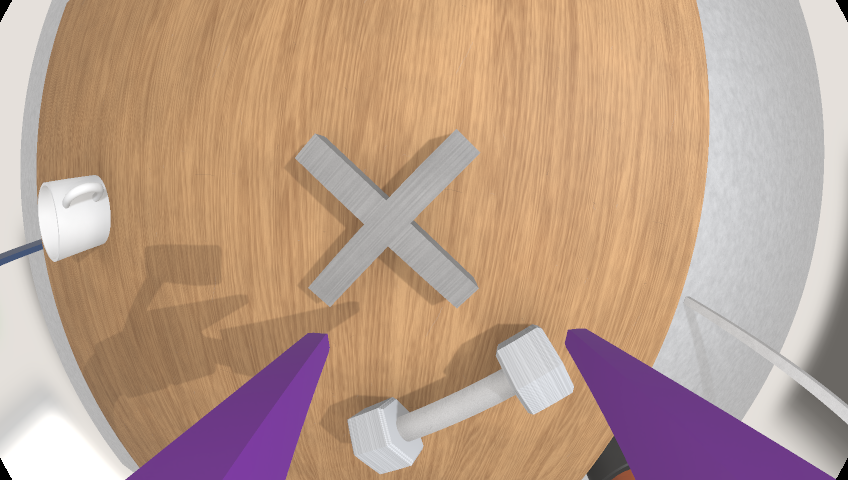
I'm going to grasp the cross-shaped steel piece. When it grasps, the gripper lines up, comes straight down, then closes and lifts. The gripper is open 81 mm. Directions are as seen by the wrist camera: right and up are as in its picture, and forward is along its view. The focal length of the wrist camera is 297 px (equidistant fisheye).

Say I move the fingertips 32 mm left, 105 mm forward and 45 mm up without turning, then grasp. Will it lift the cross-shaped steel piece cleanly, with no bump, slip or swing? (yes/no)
yes
